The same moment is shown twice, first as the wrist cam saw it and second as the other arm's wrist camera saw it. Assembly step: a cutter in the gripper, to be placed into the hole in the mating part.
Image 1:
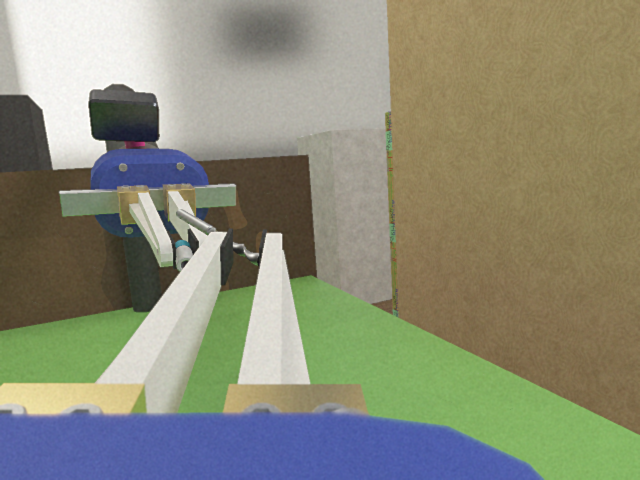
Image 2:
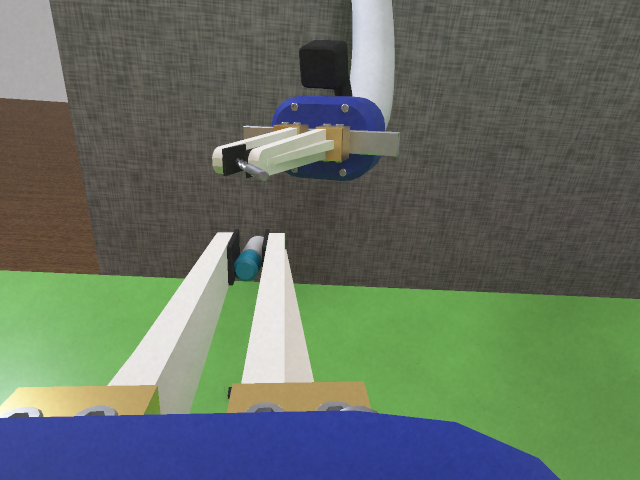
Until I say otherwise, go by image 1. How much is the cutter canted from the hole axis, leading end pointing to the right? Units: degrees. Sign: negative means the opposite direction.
-20

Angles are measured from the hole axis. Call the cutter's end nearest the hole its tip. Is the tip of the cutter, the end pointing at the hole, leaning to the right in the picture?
No

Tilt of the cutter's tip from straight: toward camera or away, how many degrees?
Toward, 6°

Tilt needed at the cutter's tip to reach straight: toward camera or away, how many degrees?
Away, 6°

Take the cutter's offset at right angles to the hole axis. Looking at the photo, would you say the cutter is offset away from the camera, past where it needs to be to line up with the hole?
No

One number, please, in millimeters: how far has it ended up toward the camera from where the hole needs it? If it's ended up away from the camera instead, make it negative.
+23.6 mm

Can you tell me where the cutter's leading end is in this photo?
(179, 213)

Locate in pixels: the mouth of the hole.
(185, 265)

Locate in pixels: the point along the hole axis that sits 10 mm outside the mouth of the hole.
(187, 274)

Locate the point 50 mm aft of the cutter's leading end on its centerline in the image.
(249, 254)

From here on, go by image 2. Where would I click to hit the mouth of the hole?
(258, 246)

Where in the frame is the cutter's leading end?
(263, 175)

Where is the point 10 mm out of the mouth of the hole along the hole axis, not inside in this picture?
(263, 237)

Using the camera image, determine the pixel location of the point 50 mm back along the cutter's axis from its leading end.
(240, 163)

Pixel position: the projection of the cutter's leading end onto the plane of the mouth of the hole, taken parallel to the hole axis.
(262, 177)

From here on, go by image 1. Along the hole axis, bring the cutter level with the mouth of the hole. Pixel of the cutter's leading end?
(179, 210)

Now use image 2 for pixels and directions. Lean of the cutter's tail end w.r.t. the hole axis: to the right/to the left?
left

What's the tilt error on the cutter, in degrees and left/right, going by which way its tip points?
21° right
